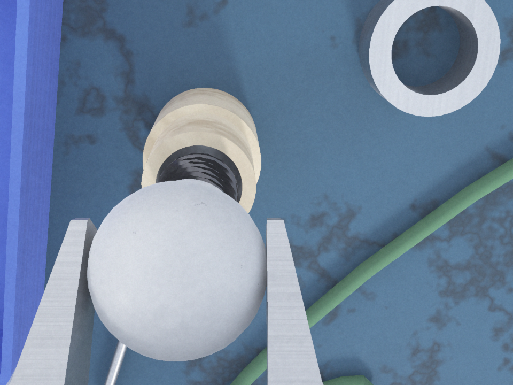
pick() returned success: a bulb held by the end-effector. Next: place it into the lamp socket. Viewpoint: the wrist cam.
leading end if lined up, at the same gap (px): (198, 191)

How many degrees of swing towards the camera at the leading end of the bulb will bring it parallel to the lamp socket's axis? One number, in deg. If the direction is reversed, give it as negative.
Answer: -1

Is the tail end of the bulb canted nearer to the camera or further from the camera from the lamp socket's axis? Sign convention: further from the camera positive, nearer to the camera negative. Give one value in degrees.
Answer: 1
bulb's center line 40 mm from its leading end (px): (174, 286)
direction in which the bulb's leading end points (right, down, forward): [0.00, -0.35, 0.94]
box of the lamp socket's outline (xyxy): [155, 145, 242, 227]
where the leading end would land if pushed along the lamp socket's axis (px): (199, 186)
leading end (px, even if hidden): (198, 190)

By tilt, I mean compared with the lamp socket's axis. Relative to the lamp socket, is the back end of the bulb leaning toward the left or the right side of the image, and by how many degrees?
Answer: Toward the left side, 2 degrees

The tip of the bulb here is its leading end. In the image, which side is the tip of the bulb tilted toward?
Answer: Right
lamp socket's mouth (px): (199, 187)
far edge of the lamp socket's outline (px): (193, 227)
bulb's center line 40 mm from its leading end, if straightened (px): (187, 281)
